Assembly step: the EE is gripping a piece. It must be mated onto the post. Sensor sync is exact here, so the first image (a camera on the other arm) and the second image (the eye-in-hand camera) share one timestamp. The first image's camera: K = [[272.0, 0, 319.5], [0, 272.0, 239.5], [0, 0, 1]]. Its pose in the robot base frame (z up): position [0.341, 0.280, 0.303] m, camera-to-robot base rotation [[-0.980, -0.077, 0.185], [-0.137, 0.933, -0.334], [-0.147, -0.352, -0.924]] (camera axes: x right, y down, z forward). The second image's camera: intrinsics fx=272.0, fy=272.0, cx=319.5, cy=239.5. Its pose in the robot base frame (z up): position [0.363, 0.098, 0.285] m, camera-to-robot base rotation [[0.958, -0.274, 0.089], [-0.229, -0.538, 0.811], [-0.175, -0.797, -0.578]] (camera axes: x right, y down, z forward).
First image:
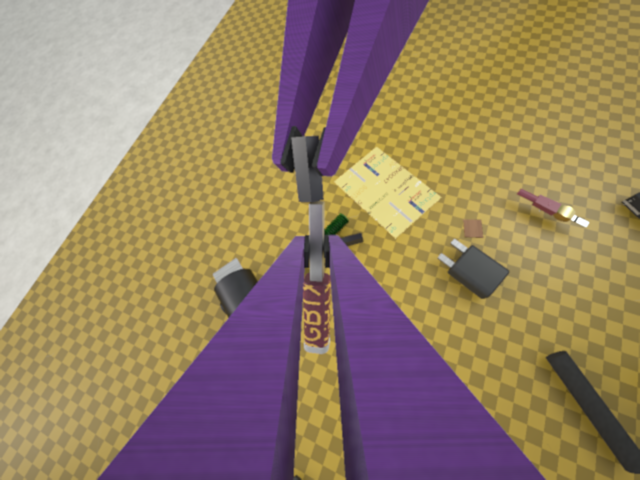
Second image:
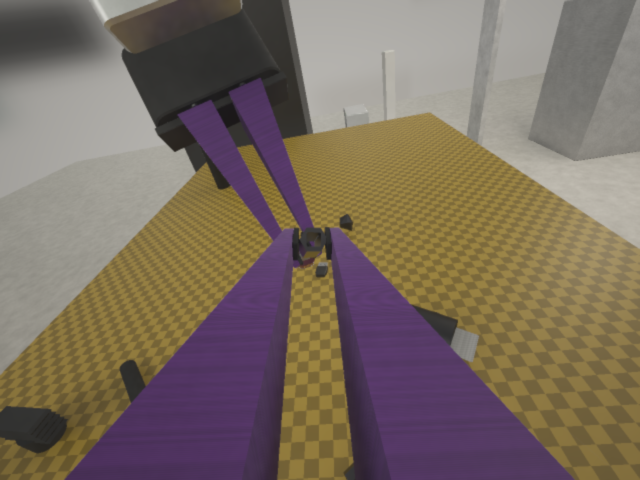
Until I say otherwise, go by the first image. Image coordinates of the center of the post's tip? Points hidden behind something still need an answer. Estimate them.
[316, 202]
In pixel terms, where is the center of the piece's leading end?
[311, 199]
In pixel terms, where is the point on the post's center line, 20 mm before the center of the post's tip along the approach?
[316, 157]
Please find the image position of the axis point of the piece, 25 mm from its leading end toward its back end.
[305, 142]
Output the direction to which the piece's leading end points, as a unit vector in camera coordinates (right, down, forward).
[0.08, 0.93, 0.36]
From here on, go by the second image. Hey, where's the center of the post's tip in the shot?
[304, 249]
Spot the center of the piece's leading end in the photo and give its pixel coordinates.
[308, 247]
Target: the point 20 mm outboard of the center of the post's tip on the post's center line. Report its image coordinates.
[303, 245]
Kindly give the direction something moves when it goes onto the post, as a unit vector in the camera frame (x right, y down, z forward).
[-0.05, 0.14, 0.99]
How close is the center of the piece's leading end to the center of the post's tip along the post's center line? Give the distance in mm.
1.4 mm
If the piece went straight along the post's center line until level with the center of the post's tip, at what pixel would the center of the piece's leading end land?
[308, 247]
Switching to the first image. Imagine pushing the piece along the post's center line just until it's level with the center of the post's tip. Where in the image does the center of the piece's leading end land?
[311, 202]
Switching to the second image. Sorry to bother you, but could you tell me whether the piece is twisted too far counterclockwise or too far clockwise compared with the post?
Clockwise
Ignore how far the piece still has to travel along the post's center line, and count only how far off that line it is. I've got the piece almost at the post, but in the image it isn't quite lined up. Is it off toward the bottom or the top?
top
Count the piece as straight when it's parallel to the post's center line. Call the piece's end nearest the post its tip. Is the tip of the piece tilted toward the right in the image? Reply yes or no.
no
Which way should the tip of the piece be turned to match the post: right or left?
Right
